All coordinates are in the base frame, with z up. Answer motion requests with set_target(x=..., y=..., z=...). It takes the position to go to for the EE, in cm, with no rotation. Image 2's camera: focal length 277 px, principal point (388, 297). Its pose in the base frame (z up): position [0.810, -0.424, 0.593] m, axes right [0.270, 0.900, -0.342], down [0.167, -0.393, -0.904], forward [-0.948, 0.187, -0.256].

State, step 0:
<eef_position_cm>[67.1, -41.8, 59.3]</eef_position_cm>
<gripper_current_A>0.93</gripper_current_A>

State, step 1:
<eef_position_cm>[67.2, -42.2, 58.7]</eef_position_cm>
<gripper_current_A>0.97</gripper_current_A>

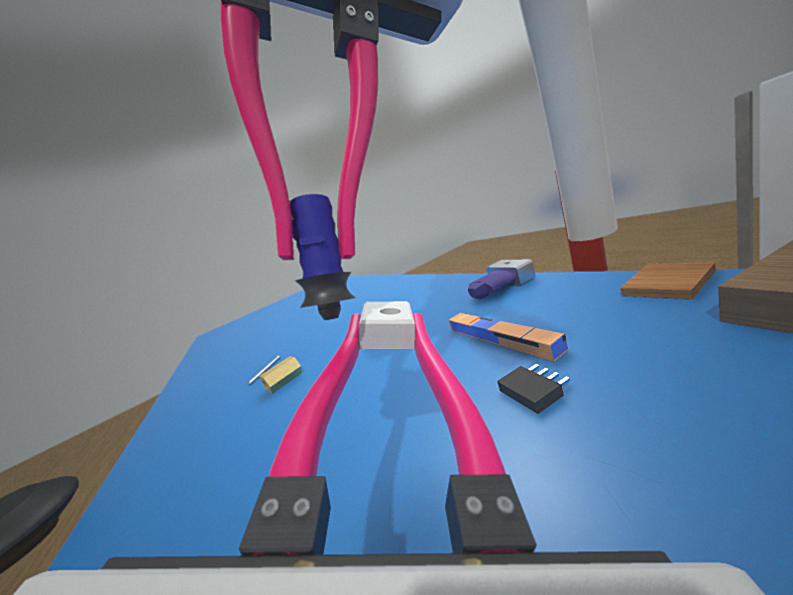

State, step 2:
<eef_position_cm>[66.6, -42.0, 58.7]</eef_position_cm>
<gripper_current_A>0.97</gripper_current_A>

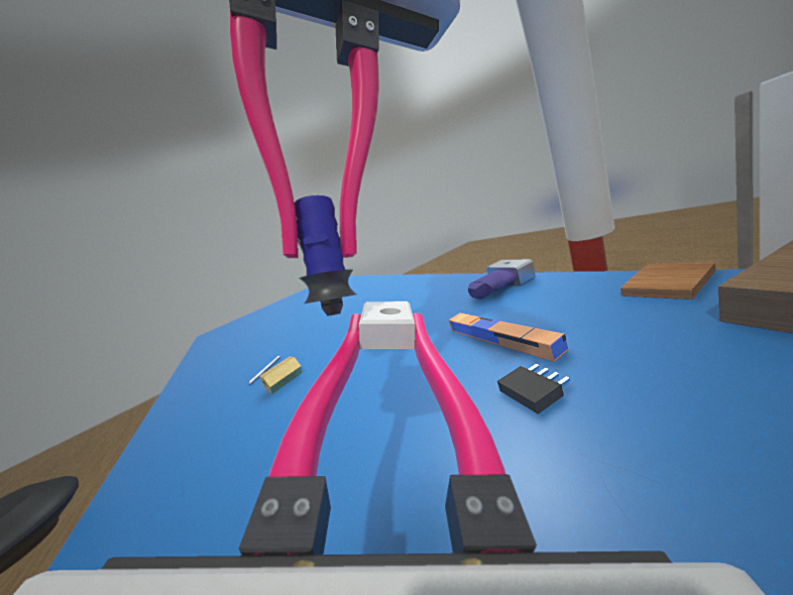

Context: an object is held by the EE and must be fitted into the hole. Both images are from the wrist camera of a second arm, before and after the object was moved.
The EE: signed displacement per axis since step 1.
[-0.6, 0.2, 0.0]
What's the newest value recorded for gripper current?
0.97 A
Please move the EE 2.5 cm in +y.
set_target(x=66.6, y=-39.5, z=58.7)
